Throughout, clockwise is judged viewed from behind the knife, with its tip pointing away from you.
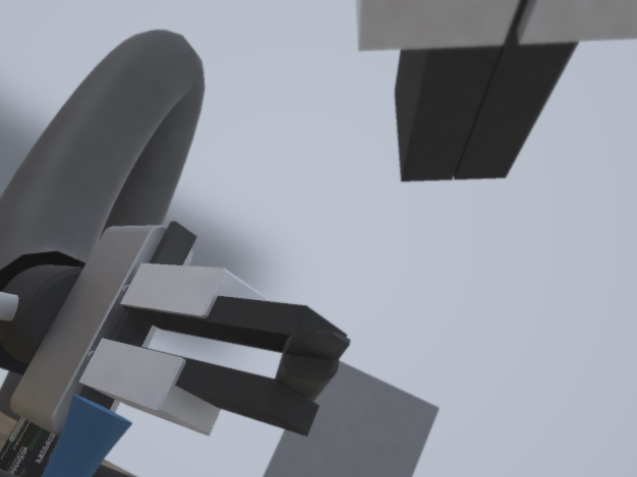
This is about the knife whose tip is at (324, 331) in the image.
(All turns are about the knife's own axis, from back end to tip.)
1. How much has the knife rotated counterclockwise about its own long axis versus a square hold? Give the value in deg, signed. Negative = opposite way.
-17
